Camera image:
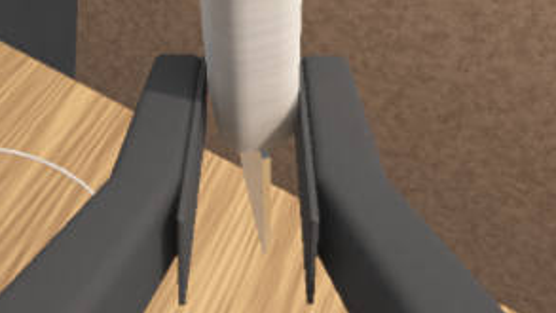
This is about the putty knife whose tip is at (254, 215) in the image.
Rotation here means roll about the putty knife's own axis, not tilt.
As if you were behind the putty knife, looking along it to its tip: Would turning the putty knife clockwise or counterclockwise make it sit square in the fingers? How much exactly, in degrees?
clockwise, 15.3°
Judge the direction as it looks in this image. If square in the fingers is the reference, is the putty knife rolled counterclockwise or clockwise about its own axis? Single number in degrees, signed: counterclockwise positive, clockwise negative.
15.3
